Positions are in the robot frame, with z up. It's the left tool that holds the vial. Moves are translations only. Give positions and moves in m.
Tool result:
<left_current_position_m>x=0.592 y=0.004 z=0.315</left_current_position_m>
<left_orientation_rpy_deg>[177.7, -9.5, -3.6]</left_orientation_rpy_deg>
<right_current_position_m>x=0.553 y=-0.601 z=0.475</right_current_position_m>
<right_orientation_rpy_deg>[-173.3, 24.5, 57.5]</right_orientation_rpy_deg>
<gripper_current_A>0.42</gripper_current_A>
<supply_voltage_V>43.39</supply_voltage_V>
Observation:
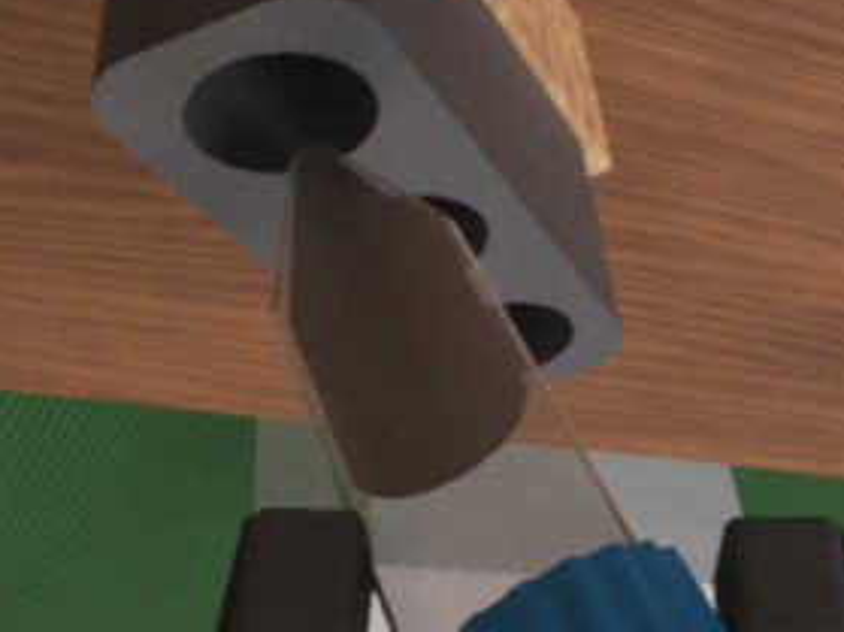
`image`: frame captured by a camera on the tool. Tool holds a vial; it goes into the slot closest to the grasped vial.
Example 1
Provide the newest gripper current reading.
0.42 A
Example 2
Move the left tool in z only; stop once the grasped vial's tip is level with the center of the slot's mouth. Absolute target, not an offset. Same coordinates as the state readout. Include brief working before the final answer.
Now at x=0.592 y=0.004 z=0.315
Move by x=0.000 y=0.000 z=-0.002
x: 0.592 + 0.000 = 0.592
y: 0.004 + 0.000 = 0.004
z: 0.315 - 0.002 = 0.313
Final answer: x=0.592 y=0.004 z=0.313
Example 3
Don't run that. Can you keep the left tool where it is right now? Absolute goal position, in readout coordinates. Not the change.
x=0.592 y=0.004 z=0.315
